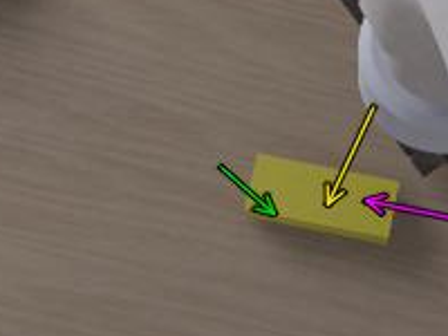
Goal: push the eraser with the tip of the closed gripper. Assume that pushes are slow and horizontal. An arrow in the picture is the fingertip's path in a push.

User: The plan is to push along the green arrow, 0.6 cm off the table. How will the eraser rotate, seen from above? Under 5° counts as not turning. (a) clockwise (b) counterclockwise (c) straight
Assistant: b
